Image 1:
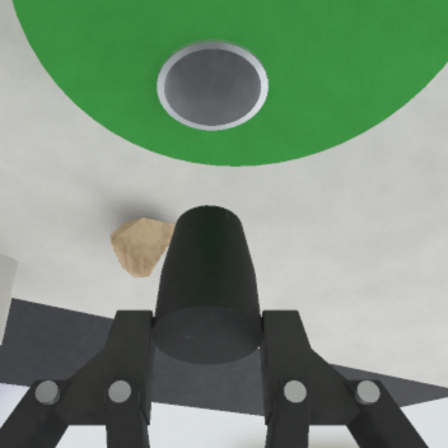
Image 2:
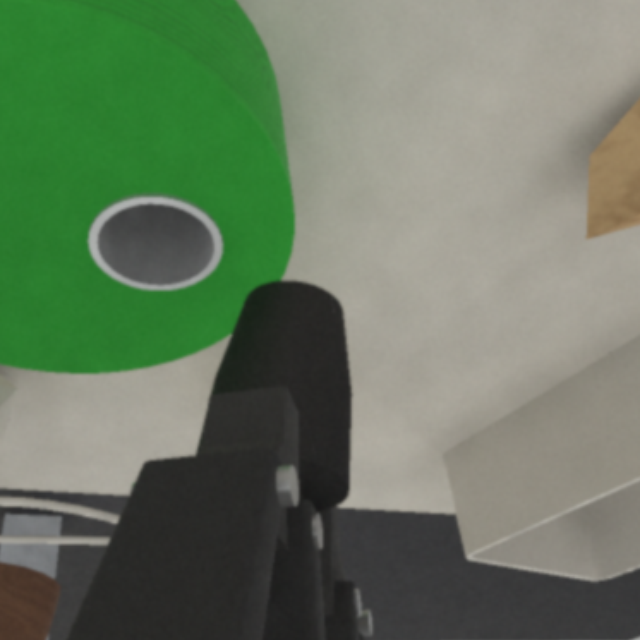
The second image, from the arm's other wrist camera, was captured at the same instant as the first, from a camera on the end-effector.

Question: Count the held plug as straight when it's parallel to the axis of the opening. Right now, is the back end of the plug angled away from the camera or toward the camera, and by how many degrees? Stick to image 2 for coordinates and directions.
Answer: Away from the camera, 4 degrees

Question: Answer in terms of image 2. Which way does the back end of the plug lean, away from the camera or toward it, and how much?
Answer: Away from the camera, 4 degrees.

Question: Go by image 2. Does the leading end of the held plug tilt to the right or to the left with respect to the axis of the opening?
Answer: Right

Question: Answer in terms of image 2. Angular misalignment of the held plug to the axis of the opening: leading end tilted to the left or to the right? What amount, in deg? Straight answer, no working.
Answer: 11 degrees right

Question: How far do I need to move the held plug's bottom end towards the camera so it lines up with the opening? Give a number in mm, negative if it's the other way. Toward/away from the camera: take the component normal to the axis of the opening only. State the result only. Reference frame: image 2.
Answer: -7

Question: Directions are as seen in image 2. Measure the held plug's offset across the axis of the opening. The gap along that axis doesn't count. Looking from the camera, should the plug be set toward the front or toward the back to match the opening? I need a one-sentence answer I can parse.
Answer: It should be set toward the back.
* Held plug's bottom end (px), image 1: (208, 229)
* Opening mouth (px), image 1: (212, 90)
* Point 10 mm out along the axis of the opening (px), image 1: (212, 119)
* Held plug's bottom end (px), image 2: (293, 311)
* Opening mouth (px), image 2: (156, 247)
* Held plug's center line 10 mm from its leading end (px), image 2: (287, 355)
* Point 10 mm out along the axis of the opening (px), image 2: (155, 282)
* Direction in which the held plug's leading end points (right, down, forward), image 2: [0.12, -0.85, 0.52]
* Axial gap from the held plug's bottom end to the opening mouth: 25 mm
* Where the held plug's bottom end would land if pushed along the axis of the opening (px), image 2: (283, 220)
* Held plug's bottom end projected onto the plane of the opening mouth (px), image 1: (208, 162)

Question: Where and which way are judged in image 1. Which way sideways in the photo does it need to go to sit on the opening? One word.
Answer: right

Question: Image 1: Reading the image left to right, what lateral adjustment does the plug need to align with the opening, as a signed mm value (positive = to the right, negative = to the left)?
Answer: +1 mm

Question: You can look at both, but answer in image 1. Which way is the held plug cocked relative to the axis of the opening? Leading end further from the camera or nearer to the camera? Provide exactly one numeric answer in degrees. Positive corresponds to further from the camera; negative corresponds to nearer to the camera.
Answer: 12

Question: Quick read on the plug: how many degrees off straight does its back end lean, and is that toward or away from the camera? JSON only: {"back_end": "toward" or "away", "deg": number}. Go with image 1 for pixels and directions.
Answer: {"back_end": "toward", "deg": 12}
